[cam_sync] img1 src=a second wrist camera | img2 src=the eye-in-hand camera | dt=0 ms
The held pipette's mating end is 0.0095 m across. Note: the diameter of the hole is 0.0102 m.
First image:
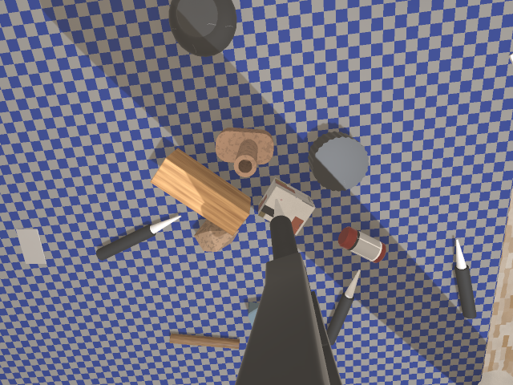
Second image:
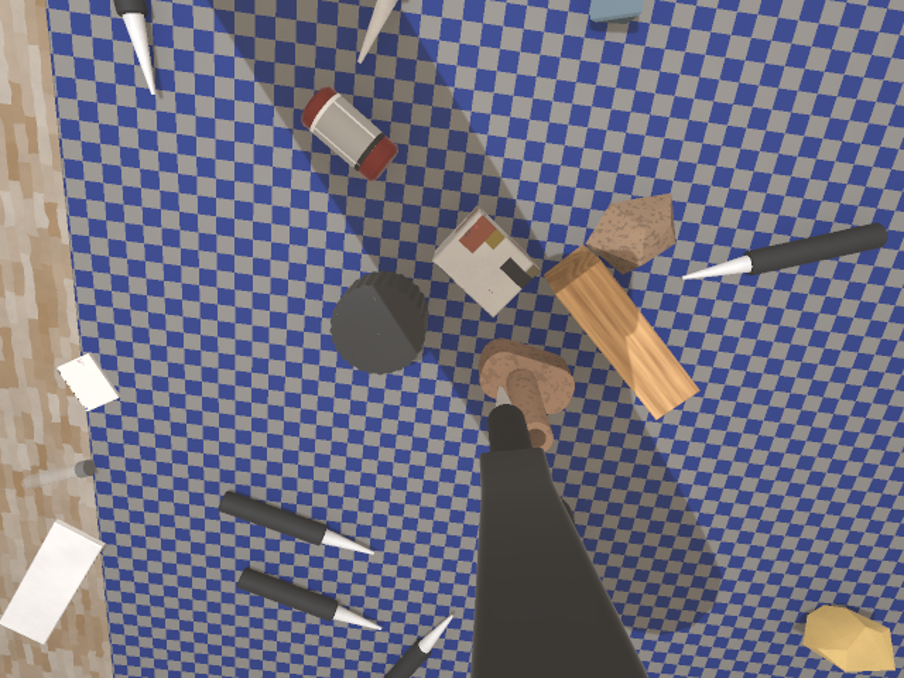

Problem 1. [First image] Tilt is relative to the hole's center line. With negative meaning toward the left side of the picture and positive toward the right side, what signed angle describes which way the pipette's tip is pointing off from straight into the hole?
-2°
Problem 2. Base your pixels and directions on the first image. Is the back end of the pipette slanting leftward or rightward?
It slants rightward.
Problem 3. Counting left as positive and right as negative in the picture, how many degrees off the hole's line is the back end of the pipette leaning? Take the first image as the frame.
-2°
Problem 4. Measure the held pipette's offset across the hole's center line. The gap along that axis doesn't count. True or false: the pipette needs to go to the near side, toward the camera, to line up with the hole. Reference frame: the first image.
True
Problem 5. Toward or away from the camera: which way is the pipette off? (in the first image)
Away from the camera
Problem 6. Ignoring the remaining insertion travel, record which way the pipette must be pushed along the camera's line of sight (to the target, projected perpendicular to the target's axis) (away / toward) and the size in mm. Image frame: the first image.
Toward, 23.3 mm
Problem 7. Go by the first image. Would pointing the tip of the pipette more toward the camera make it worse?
Yes
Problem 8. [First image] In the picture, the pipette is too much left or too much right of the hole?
Too much right
